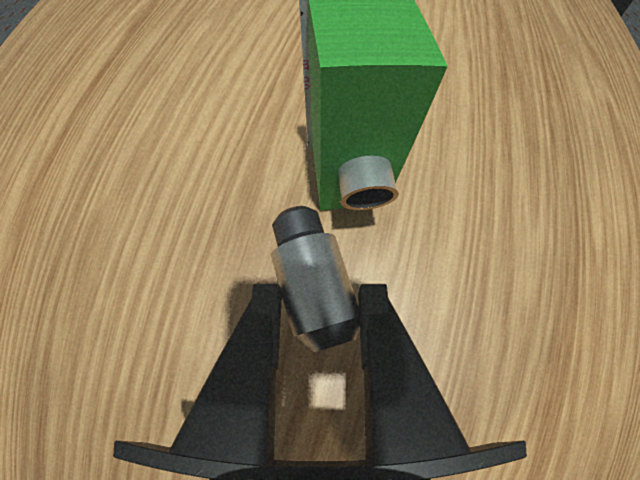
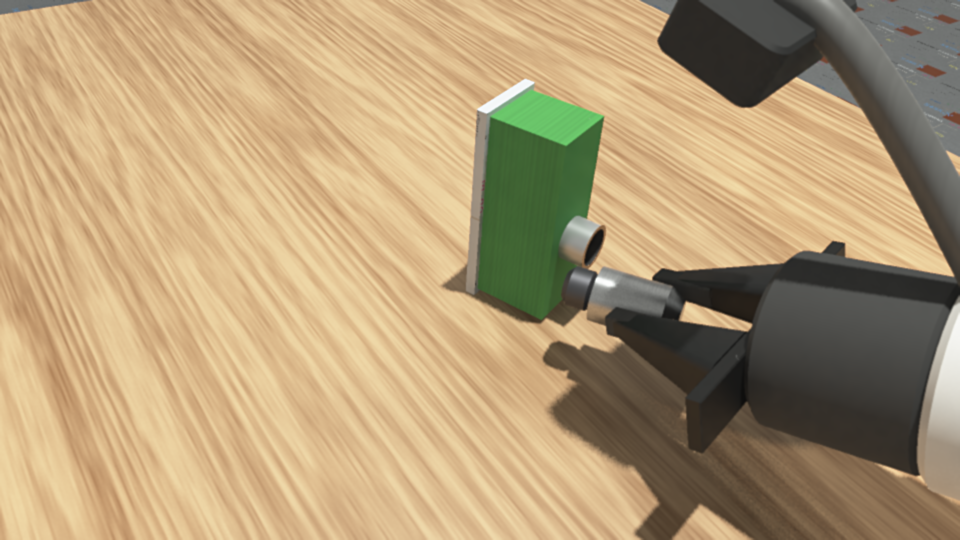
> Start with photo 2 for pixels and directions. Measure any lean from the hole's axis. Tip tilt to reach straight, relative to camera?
8° away from the camera.

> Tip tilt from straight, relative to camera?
8° toward the camera.

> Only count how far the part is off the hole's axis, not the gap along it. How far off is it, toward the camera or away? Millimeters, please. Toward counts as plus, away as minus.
+22 mm

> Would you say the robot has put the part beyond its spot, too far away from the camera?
No

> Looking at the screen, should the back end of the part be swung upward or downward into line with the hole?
downward

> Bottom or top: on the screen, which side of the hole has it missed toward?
bottom

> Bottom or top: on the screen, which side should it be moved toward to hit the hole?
top

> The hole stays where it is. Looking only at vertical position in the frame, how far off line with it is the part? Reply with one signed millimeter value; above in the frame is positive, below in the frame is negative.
-20 mm
